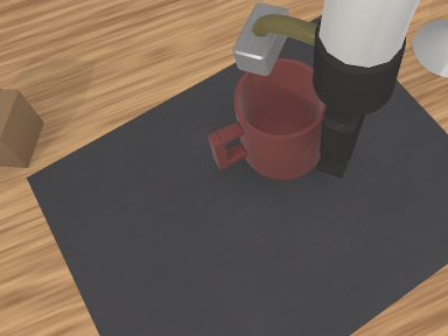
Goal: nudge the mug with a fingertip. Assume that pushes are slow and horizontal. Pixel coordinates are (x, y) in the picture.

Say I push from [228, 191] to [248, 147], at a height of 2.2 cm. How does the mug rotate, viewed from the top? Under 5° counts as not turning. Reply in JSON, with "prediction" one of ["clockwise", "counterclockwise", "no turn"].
{"prediction": "clockwise"}
